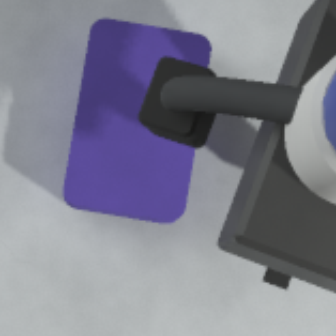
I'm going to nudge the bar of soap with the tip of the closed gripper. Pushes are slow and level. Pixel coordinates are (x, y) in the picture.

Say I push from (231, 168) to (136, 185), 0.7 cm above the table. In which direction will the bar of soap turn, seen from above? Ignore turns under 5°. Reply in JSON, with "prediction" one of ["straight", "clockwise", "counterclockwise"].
{"prediction": "clockwise"}
